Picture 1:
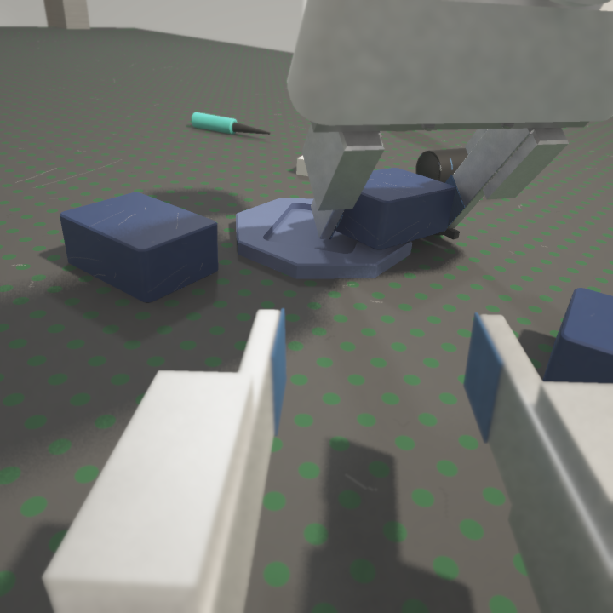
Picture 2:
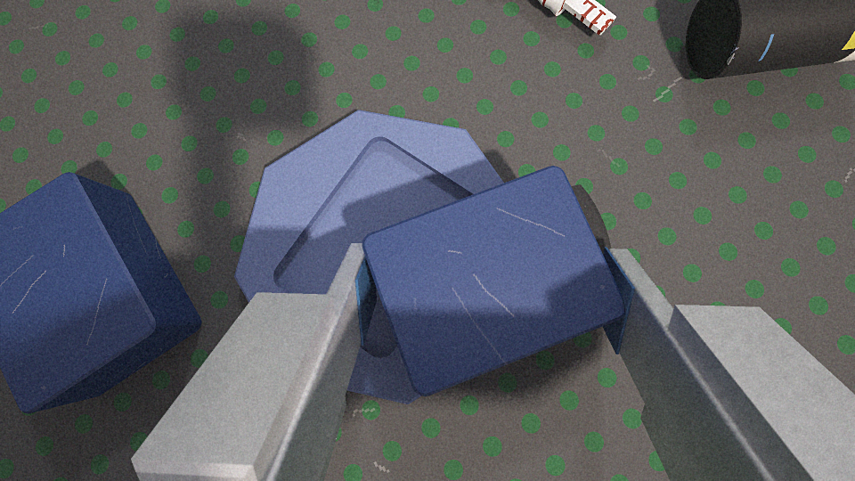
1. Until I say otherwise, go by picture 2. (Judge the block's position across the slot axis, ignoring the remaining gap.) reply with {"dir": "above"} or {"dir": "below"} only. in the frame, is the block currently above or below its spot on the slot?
{"dir": "below"}

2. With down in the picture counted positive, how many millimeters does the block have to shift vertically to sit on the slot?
-12.6 mm

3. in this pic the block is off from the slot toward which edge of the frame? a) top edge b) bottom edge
b

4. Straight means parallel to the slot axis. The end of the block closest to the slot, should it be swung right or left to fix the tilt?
It should be swung right.

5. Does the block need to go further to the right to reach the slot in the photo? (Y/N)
N

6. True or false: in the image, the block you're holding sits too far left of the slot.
False

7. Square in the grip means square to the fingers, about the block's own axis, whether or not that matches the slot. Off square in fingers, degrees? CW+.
-23°

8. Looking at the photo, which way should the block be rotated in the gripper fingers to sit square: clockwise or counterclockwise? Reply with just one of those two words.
clockwise

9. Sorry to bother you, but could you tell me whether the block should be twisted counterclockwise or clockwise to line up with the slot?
Counterclockwise
